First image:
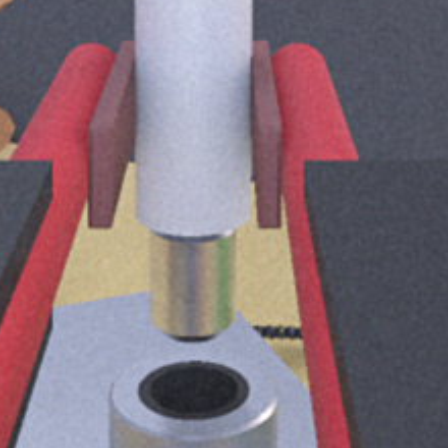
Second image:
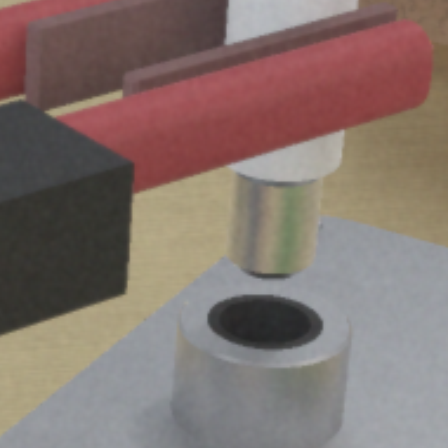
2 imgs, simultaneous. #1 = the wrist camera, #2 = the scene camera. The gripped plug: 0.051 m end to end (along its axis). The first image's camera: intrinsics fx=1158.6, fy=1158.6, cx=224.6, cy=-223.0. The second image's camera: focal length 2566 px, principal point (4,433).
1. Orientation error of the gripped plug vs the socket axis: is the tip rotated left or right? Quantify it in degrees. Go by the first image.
0°
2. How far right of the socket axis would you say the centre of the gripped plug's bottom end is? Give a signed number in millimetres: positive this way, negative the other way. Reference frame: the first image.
-0.1
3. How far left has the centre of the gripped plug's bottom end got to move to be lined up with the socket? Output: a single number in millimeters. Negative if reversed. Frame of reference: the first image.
-0.1
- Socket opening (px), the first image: (193,389)
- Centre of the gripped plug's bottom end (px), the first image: (193,328)
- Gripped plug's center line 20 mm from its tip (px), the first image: (193,163)
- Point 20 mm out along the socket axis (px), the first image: (193,224)
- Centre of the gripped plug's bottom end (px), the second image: (269,265)
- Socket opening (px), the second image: (265,321)
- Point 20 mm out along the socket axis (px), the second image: (279,166)
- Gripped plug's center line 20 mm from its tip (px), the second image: (283,106)
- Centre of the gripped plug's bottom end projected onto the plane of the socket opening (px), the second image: (263,321)
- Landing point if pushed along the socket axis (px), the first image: (193,389)
